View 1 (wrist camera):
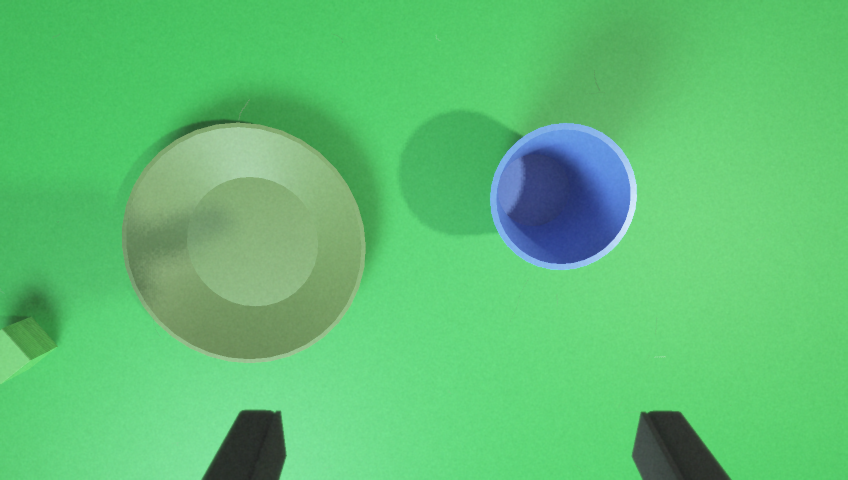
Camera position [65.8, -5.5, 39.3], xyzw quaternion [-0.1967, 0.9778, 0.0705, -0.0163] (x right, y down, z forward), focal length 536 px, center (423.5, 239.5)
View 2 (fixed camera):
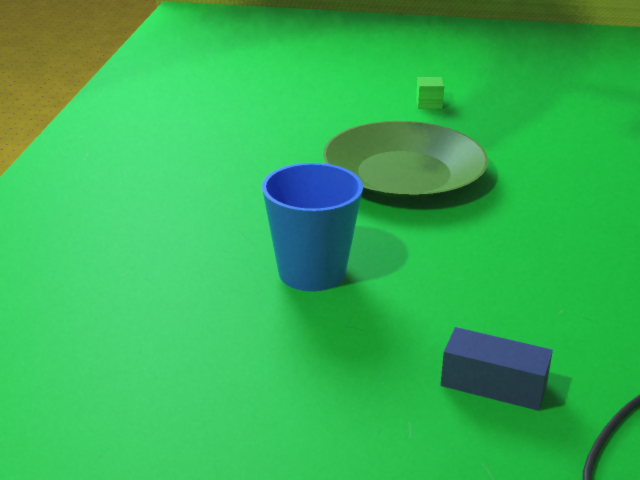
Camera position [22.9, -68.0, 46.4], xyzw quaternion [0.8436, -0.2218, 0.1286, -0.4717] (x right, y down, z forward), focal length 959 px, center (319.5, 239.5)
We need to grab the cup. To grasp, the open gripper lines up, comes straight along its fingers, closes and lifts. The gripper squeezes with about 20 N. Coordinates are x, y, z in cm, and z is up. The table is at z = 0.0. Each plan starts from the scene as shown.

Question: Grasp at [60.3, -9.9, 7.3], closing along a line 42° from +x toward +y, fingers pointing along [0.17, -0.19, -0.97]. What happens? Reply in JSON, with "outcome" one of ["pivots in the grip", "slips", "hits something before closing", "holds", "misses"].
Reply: {"outcome": "slips"}

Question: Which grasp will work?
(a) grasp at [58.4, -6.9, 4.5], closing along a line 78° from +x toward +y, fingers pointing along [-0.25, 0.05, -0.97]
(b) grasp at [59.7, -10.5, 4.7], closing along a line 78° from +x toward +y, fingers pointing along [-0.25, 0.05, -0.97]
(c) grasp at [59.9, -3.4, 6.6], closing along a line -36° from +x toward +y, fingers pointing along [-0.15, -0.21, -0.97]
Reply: (a)

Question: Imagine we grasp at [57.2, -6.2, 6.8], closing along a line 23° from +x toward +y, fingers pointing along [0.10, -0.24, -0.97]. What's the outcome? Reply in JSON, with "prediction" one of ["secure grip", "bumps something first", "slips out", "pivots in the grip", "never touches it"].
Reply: {"prediction": "secure grip"}

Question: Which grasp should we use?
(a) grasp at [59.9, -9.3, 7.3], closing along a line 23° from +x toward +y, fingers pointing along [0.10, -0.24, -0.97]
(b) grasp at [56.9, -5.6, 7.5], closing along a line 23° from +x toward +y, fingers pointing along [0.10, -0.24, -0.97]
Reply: (b)

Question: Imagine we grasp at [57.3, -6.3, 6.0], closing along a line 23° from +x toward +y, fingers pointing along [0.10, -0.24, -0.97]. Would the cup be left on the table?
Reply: No
